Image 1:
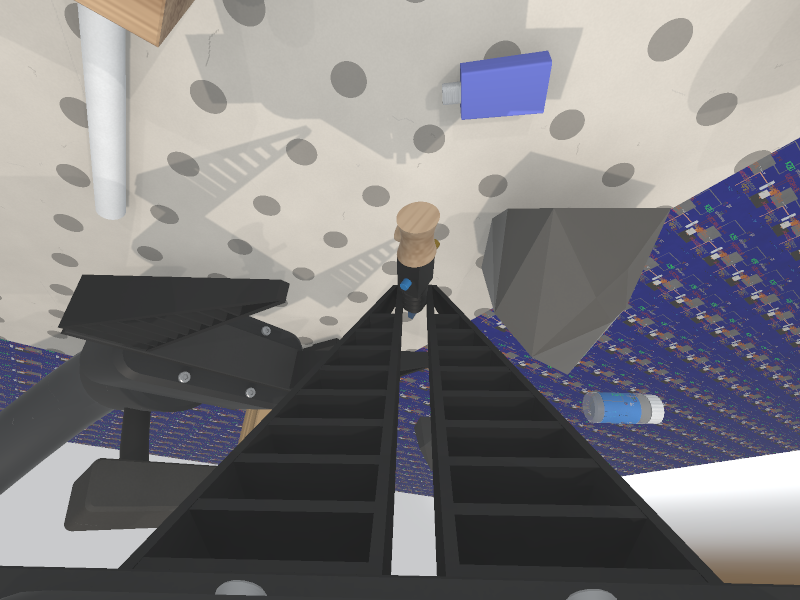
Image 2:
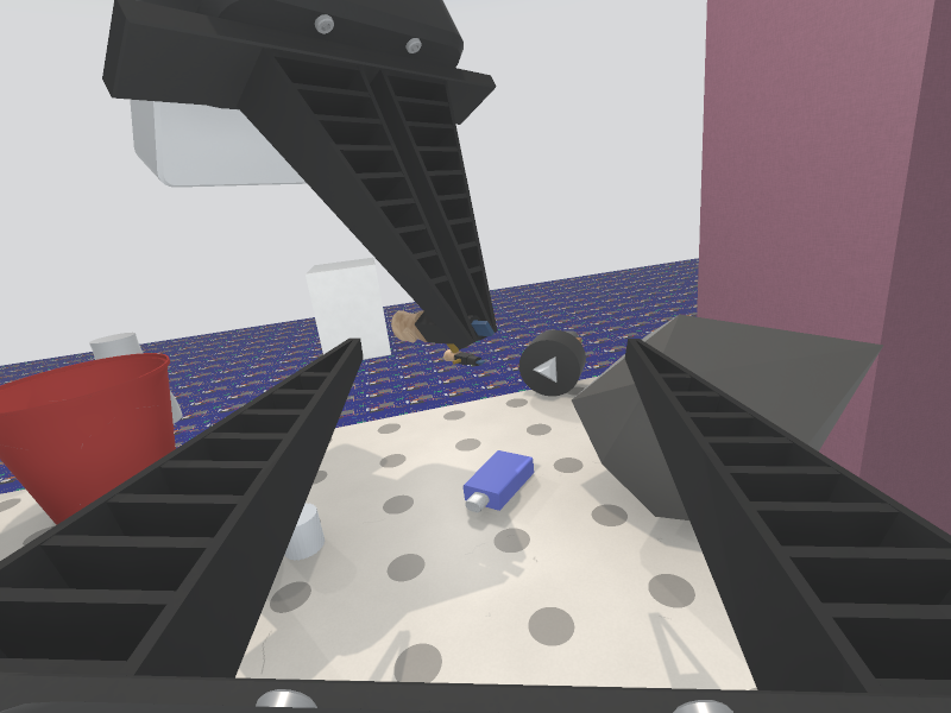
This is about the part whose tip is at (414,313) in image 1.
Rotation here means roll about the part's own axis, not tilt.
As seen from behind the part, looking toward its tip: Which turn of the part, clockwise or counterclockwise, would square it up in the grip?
Counterclockwise
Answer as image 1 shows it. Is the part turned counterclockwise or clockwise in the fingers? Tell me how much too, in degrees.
30° clockwise
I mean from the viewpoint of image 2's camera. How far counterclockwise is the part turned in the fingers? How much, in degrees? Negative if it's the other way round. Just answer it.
30
